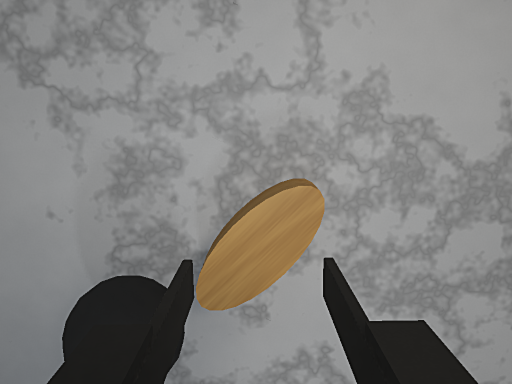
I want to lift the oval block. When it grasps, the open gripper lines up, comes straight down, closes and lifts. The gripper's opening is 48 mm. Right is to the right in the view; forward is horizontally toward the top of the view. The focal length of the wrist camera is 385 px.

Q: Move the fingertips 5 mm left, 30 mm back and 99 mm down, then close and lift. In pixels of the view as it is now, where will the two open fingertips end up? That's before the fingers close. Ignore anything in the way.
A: [211, 262] and [286, 260]

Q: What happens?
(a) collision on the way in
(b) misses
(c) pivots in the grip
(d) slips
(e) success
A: a
